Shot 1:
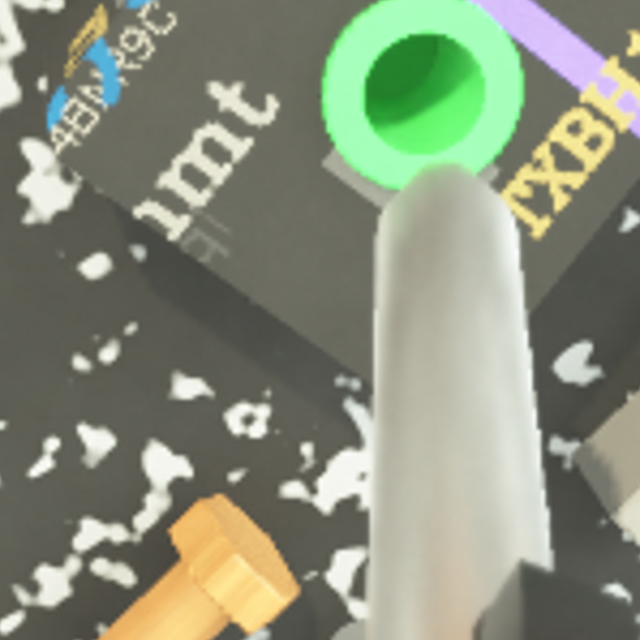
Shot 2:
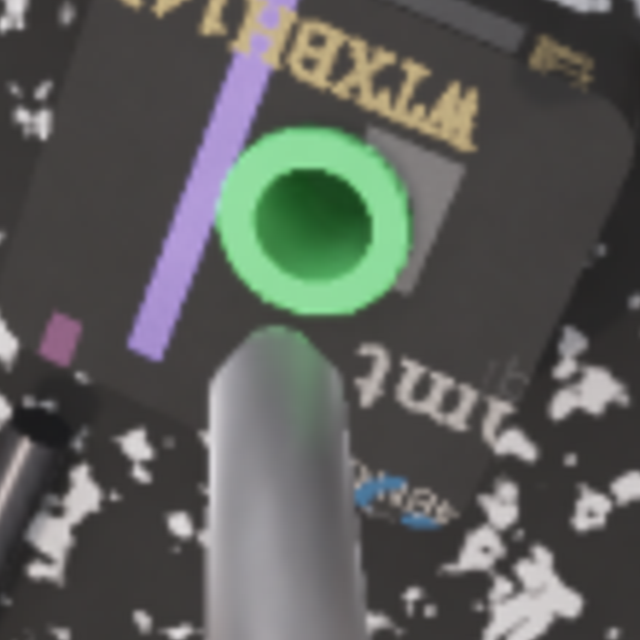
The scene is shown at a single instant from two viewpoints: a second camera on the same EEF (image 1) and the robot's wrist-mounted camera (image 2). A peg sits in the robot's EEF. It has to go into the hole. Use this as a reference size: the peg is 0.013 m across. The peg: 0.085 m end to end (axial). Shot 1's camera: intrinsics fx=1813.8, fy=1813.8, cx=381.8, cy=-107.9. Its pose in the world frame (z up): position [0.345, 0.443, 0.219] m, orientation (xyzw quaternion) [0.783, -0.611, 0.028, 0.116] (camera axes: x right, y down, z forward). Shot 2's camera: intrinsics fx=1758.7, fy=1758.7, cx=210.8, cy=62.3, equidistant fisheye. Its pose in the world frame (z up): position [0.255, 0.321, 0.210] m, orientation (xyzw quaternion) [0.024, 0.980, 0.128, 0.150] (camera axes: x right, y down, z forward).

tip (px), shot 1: [444, 193]
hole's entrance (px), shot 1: [424, 94]
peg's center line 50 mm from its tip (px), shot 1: [459, 558]
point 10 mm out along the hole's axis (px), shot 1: [443, 117]
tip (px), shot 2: [275, 357]
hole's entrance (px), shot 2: [312, 225]
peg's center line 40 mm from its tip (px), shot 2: [285, 607]
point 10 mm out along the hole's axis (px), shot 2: [291, 256]
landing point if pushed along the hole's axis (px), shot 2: [339, 254]
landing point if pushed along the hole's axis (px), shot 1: [388, 113]
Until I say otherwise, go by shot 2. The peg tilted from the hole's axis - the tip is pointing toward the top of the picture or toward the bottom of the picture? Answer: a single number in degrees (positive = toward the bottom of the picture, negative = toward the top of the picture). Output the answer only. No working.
-5.9
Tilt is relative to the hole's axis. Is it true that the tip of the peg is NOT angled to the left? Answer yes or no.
no
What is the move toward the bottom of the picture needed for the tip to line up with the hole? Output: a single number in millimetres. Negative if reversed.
-3.2
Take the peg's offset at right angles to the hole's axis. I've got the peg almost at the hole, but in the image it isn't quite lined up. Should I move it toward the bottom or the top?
top
